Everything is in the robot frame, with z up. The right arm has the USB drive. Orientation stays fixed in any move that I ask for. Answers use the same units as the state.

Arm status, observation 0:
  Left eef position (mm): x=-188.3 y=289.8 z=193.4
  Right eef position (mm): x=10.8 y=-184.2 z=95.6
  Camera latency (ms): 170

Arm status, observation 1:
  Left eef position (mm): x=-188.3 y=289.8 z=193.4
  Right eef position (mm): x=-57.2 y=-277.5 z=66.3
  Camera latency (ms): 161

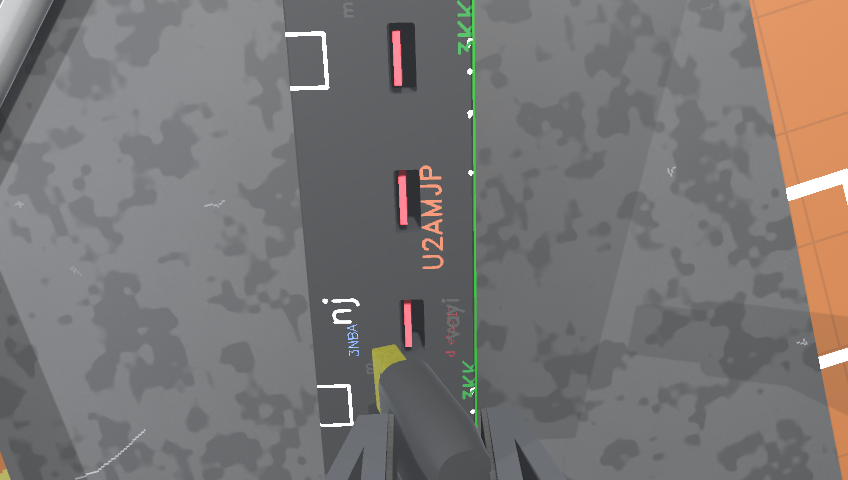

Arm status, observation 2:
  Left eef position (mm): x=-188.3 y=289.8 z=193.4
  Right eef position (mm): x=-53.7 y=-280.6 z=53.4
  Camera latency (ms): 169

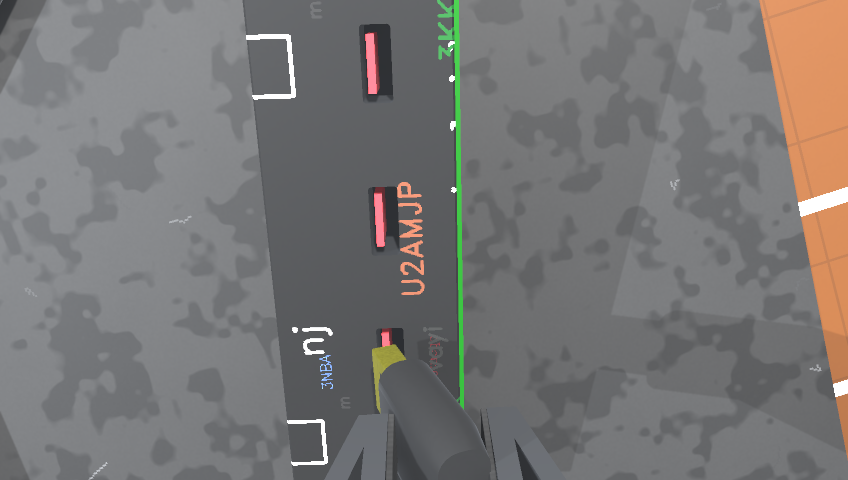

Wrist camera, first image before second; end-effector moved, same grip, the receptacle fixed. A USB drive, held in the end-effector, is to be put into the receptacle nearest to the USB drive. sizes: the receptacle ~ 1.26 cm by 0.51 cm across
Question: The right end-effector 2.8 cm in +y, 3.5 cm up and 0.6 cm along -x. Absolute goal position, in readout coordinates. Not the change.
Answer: x=-59.7 y=-252.6 z=88.4
